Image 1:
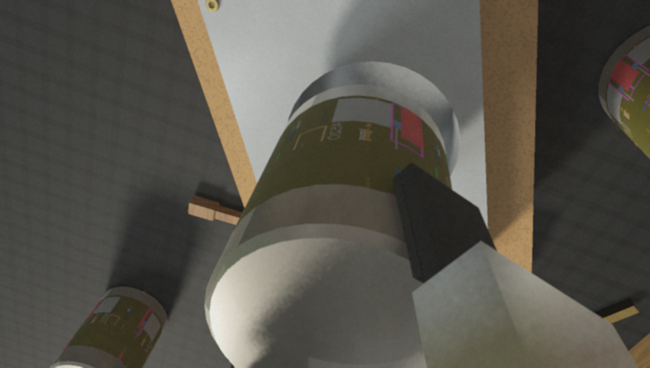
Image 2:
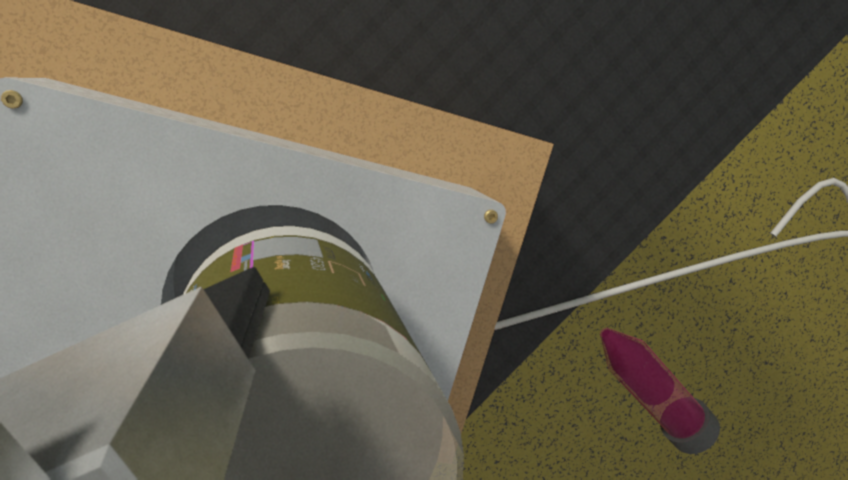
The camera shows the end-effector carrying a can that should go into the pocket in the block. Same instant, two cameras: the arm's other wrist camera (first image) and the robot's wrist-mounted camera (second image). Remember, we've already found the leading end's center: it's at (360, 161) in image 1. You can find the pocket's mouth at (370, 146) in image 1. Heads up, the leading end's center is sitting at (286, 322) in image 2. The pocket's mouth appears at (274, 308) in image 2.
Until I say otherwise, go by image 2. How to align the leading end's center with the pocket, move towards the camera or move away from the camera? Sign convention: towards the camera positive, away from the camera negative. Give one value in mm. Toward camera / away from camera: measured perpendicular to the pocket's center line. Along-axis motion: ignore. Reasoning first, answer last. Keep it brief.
Image 2: leading end at (286, 322), pocket at (274, 308)
Image 1: leading end at (360, 161), pocket at (370, 146)
Let g be the gap along the axis, d the offset away from image 2's camera, and s the offset to the right in image 2
s ≈ 3.3 mm
In image 2 it looks 4.6 mm out along the axis: 0.36 g + 0.93 d - 0.02 s = 4.6
In image 1 it looks 5.9 mm out along the axis: 0.46 g - 0.47 d - 0.75 s = 5.9
Solving: g = 16.7 mm, d = -1.5 mm
So: -1.5

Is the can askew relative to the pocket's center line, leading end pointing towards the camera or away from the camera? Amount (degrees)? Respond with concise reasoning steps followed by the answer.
If it were straight, the can would be seen about 23° from end-on
It's seen about 22° from end-on
Its tail end leans 23 - 22 = 1° towards the camera, so its leading end points away from the camera
So: 1° away
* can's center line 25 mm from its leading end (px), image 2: (289, 358)
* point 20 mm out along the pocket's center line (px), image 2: (276, 332)
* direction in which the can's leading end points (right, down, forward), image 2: [-0.25, -0.24, 0.94]
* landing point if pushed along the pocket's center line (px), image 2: (284, 303)
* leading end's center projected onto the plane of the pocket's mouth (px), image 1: (363, 141)
